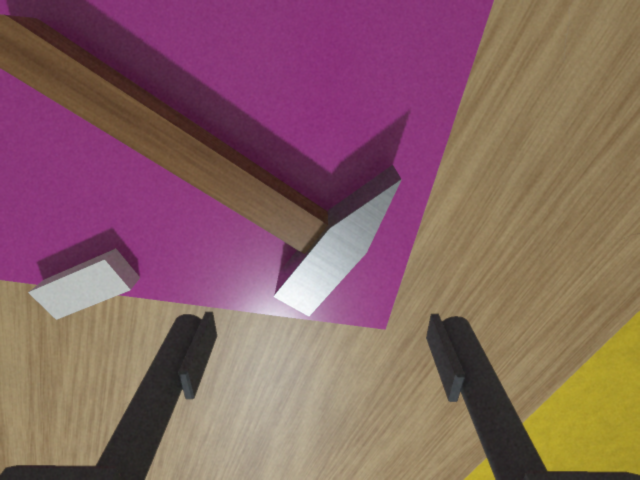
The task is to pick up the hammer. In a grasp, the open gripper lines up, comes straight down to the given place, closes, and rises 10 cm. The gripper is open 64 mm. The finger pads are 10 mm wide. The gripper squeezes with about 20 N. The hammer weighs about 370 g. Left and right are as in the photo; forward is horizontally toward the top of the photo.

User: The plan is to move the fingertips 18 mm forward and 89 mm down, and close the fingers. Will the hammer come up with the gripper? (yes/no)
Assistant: no

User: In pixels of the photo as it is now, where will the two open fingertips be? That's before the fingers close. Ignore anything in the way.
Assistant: [257, 173] and [386, 174]

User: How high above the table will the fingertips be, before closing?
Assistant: 14 mm

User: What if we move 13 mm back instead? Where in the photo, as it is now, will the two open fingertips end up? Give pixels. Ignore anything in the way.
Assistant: [221, 355] and [421, 356]

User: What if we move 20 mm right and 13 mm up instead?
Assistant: [276, 358] and [515, 360]

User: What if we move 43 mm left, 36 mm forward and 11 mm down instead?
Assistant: [57, 196] and [283, 197]

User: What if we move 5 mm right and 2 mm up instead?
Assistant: [231, 327] and [447, 329]

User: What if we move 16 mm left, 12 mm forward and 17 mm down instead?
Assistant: [175, 258] and [370, 259]

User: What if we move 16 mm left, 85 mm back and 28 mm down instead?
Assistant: [223, 416] and [353, 418]

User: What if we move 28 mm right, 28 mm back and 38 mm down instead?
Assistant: [312, 312] and [460, 313]

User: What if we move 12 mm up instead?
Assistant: [204, 353] and [439, 355]
